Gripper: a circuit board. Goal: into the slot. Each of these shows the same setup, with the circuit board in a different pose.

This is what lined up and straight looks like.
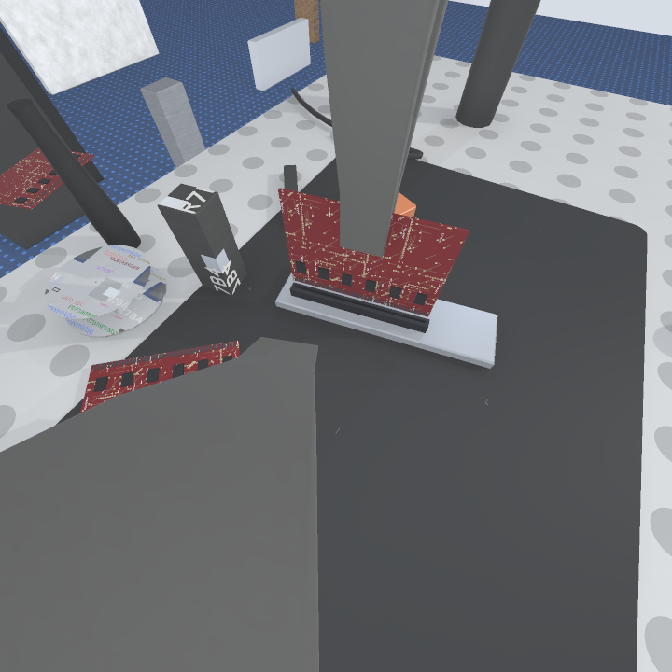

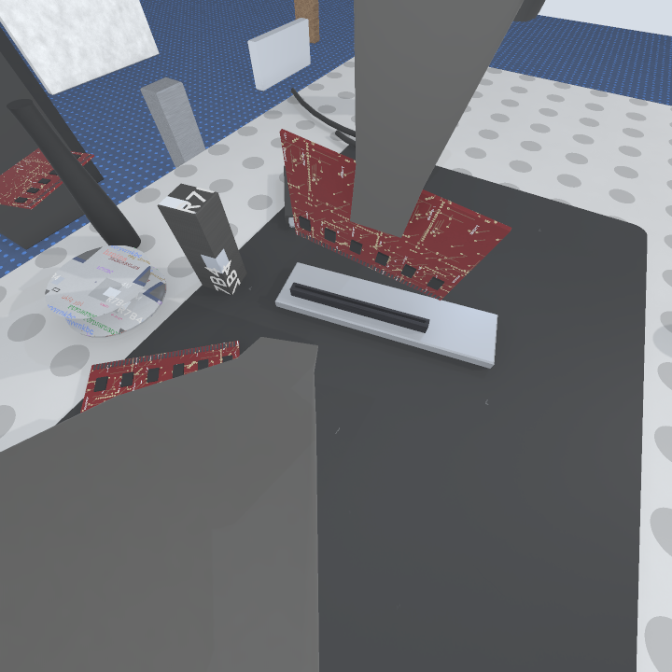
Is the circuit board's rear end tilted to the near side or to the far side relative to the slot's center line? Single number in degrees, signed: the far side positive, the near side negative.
-16
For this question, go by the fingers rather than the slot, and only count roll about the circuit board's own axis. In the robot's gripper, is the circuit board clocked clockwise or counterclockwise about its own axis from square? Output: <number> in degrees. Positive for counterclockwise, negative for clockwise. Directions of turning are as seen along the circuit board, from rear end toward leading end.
-7
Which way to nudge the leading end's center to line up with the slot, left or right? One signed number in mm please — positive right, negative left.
-2.6
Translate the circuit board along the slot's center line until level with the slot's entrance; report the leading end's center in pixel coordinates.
(362, 302)

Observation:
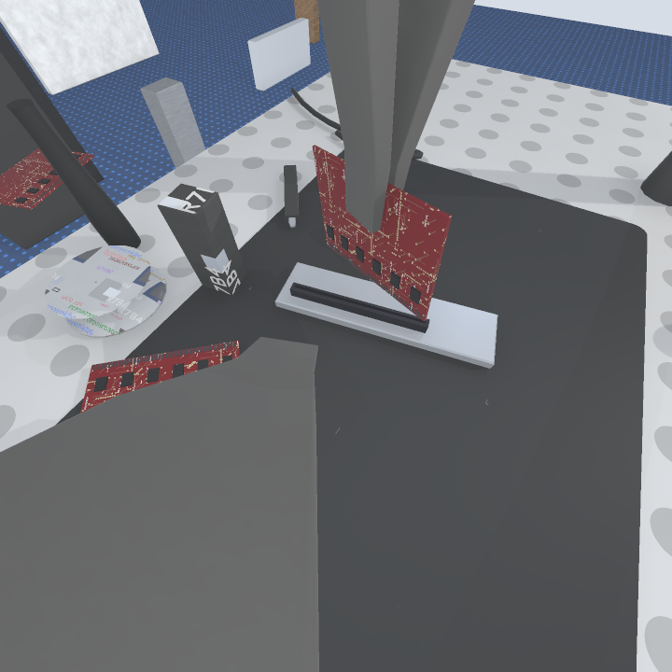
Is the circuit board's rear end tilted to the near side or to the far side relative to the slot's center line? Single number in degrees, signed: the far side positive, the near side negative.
3
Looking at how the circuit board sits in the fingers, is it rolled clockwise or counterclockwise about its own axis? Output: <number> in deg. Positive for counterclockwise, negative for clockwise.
4
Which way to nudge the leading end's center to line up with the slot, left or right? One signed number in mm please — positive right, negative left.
-5.7
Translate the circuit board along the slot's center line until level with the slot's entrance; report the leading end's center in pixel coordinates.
(368, 294)

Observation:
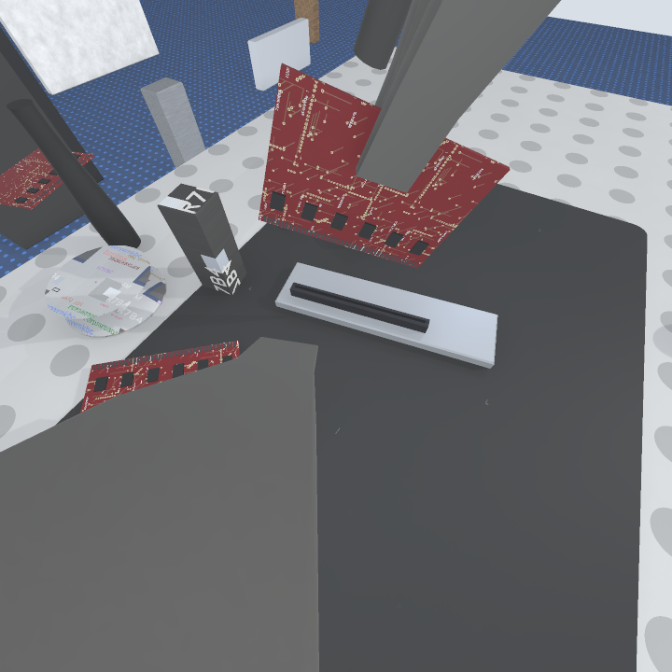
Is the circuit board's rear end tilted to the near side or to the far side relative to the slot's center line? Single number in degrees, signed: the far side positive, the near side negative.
-4
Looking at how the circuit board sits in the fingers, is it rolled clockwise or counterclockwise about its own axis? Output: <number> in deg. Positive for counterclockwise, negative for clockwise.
-4
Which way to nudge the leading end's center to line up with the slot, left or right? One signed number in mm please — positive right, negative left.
10.3
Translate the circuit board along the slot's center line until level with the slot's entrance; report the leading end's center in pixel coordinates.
(341, 298)

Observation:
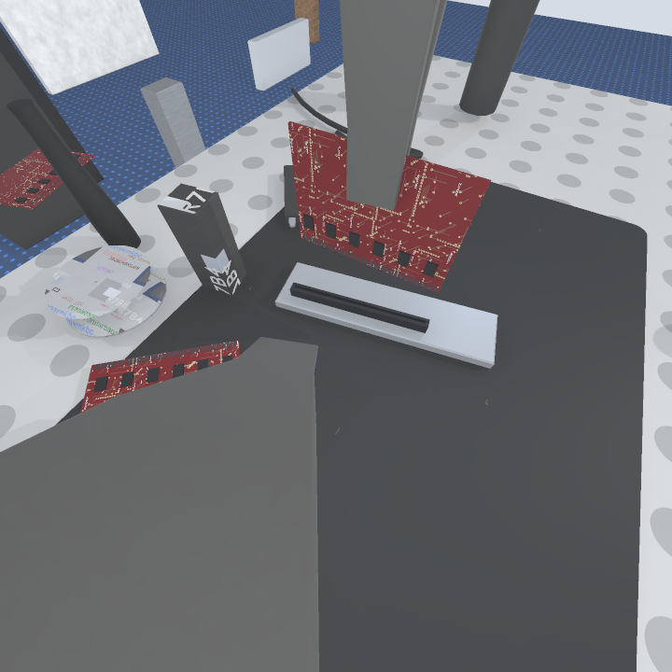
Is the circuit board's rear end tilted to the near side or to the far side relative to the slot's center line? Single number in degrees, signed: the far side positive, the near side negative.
0
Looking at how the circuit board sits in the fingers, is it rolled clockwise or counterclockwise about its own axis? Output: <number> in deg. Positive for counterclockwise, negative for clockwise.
-10
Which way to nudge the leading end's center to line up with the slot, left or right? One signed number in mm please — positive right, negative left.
-1.7
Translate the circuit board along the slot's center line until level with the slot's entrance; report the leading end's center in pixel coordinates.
(361, 293)

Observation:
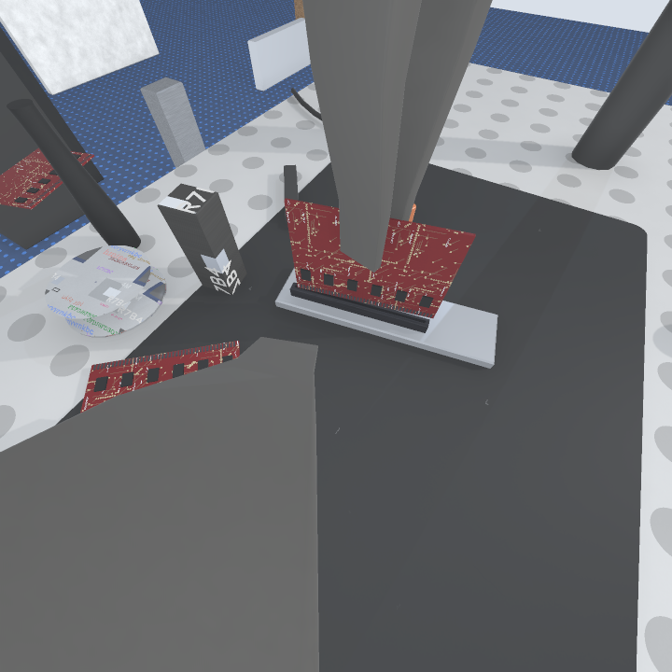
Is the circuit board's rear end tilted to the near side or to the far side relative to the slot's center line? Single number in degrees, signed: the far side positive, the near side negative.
0
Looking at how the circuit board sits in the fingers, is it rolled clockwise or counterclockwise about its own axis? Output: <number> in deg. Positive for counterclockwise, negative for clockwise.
26
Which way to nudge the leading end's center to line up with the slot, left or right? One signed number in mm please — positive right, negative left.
-3.4
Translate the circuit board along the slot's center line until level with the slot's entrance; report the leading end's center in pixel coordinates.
(363, 304)

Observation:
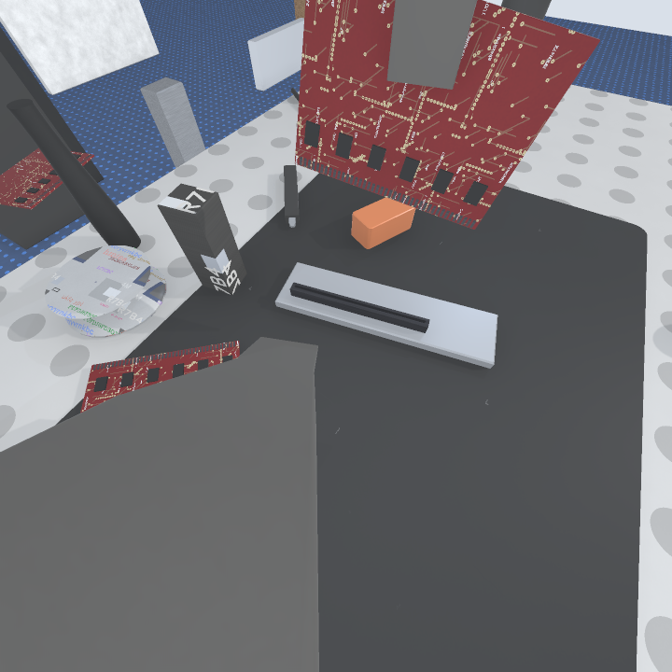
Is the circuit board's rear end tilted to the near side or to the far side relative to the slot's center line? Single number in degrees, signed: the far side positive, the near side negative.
5
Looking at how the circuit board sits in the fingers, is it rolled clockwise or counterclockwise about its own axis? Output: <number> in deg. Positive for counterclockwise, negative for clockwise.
-1
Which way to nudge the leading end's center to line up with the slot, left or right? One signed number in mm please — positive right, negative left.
-5.6
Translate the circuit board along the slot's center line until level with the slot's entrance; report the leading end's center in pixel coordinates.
(368, 292)
